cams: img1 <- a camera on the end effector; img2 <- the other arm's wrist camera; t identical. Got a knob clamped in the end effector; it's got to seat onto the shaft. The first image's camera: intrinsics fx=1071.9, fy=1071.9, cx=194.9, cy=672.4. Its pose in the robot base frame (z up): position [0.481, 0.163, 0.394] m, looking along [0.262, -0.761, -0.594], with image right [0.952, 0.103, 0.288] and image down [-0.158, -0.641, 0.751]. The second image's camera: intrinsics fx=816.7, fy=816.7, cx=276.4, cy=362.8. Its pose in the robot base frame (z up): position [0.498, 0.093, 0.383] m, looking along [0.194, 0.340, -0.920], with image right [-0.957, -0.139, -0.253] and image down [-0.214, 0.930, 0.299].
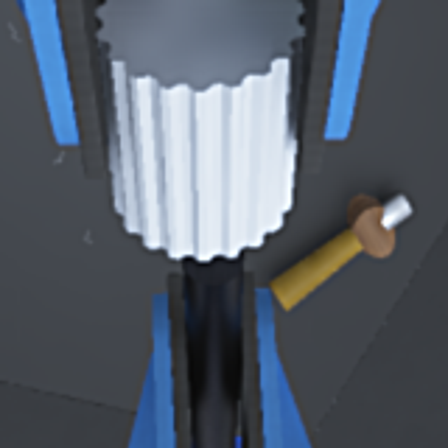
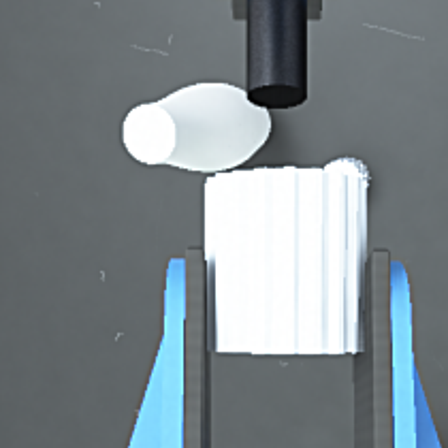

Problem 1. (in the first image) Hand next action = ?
Swing the knob's tail end 7° closer to the camera, pivoting on its leading end. Move the knob 1.1 mm right and 0.9 mm closer to the camera. Then push it straight on.
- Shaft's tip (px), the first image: [213, 258]
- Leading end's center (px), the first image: [202, 191]
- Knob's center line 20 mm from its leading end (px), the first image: [200, 21]
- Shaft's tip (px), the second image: [276, 97]
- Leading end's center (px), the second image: [285, 183]
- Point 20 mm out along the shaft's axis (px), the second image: [276, 257]
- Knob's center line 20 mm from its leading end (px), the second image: [284, 346]
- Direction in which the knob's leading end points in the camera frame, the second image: [0.01, -1.00, -0.04]
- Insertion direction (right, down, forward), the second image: [0.00, -1.00, 0.09]
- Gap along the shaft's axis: 10.6 mm
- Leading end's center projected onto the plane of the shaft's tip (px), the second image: [285, 100]
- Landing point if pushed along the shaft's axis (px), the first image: [203, 252]
